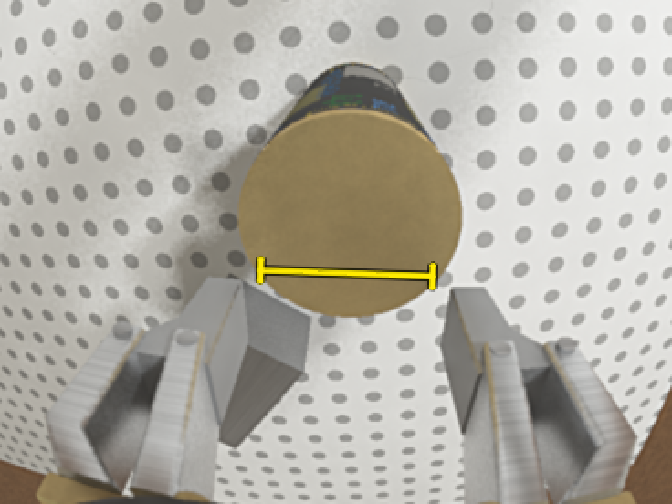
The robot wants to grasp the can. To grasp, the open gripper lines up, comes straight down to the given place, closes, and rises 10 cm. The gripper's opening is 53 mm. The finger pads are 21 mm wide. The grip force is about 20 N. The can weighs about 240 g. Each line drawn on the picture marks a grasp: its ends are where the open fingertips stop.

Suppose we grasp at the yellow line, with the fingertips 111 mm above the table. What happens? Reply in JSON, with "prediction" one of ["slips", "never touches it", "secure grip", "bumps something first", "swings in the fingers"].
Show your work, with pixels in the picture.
Open fingertips: [260, 270] and [432, 276]
Way in: clear.
The fingers overlap it by 23 mm from their tips.
They meet a corner or a slope.
That's too steep for friction to hold.
Answer: {"prediction": "slips"}
